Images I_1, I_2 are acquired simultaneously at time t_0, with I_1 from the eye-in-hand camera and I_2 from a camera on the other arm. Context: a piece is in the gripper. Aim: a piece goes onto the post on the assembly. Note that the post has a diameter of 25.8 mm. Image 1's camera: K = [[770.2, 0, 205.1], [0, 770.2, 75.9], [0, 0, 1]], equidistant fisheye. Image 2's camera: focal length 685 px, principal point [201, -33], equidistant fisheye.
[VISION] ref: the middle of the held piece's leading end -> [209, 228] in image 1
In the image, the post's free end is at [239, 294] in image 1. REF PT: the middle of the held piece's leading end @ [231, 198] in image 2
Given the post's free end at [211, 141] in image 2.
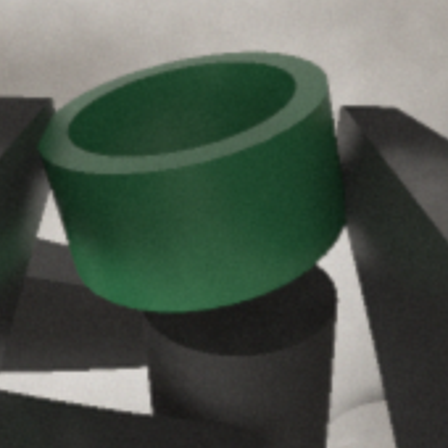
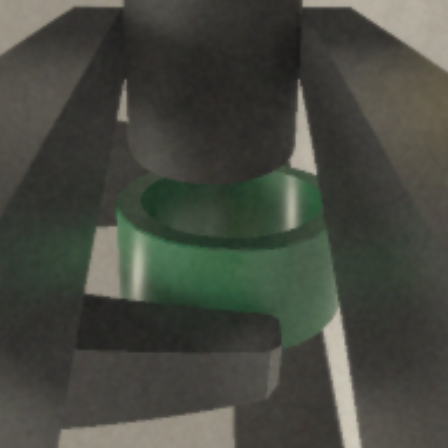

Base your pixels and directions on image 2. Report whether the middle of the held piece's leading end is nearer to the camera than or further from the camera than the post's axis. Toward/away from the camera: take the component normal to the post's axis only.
nearer
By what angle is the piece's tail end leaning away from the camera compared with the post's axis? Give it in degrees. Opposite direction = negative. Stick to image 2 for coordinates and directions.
-9.8
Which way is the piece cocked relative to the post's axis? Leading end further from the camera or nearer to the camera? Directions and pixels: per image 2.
further
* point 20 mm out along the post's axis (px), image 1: [237, 156]
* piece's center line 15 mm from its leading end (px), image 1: [185, 123]
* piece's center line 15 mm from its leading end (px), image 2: [230, 280]
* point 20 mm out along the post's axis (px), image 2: [211, 243]
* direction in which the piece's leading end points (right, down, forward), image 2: [0.00, -1.00, -0.07]
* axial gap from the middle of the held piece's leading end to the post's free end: 8.3 mm
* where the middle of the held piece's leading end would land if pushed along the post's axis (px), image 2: [232, 152]
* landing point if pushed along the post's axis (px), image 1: [211, 281]
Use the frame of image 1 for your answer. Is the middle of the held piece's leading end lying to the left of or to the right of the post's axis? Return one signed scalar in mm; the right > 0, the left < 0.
-3.6
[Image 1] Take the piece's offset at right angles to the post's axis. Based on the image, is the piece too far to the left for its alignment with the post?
Yes
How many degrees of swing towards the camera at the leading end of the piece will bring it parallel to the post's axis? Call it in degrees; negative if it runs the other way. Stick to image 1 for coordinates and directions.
0.2
